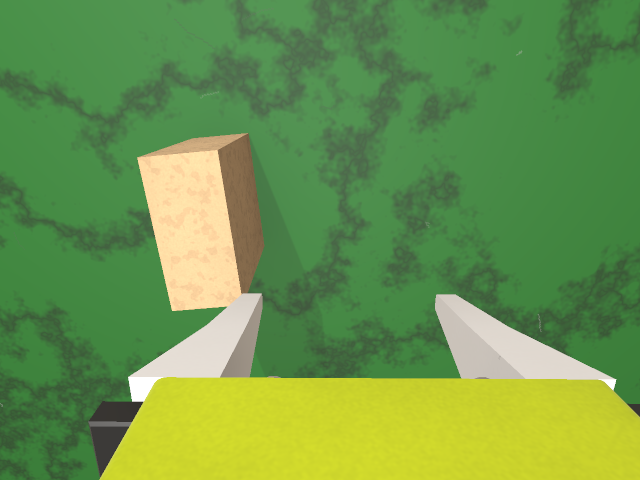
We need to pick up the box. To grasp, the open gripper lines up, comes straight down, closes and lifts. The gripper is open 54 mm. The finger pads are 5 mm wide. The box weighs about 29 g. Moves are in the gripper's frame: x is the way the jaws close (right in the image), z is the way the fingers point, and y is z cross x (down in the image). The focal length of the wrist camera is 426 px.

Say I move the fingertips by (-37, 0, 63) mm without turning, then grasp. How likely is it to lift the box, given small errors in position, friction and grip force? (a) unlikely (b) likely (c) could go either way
a
